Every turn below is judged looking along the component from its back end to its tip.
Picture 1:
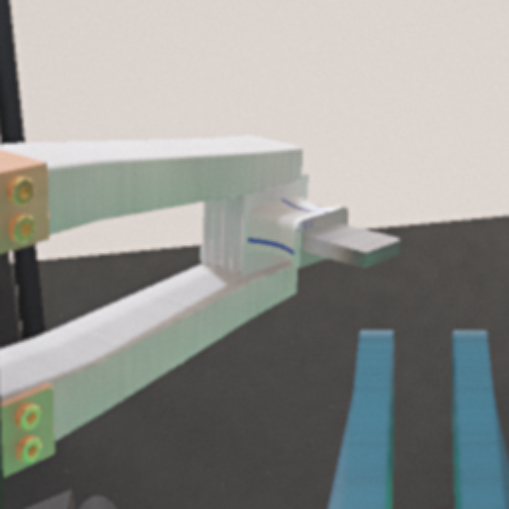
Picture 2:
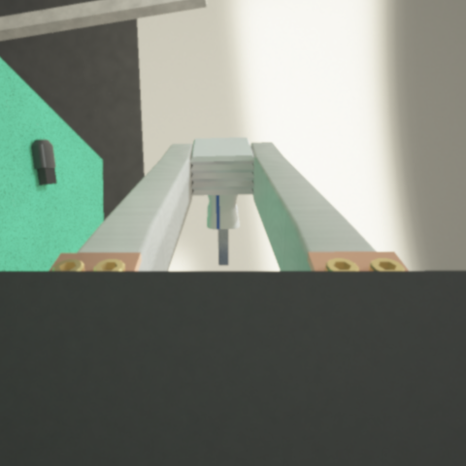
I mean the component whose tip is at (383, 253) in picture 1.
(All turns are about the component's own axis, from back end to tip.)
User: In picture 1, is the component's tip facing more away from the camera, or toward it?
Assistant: toward
